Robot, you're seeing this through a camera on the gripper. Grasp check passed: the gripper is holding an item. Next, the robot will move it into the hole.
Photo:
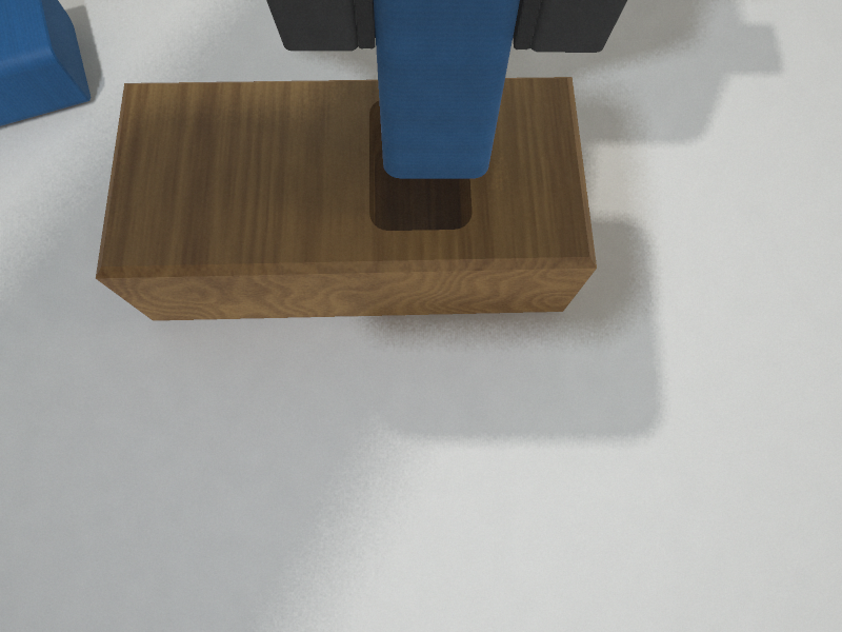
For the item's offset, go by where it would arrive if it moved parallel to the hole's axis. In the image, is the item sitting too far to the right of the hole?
Yes
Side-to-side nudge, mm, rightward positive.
-2 mm
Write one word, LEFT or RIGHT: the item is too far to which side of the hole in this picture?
RIGHT
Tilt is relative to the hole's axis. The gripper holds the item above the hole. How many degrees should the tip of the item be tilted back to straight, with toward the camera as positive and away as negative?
-7°
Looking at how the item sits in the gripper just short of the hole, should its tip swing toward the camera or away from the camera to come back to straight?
Its tip should swing 7° away from the camera.
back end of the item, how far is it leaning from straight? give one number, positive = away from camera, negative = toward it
+7°
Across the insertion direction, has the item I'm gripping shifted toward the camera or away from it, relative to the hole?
It has shifted away from the camera.
